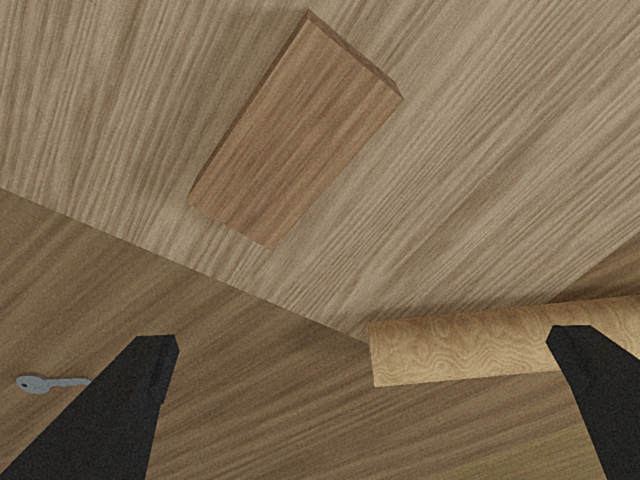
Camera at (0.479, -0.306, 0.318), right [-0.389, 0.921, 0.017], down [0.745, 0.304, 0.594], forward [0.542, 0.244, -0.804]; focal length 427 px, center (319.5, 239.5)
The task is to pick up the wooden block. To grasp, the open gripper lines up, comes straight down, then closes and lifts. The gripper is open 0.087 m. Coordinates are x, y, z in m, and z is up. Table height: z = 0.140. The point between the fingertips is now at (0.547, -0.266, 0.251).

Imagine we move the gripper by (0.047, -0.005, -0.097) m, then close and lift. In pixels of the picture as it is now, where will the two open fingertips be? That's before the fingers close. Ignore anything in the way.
(197, 238) and (381, 234)

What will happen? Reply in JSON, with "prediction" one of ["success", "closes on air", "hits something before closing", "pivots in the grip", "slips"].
{"prediction": "slips"}

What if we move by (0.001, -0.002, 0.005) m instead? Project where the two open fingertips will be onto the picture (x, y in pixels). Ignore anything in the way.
(163, 359) and (550, 350)

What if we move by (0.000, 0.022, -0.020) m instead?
(271, 306) and (577, 298)

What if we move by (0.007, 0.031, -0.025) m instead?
(294, 317) and (575, 311)

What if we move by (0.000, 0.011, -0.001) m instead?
(226, 349) and (582, 341)

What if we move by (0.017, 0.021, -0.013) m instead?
(250, 362) and (547, 354)
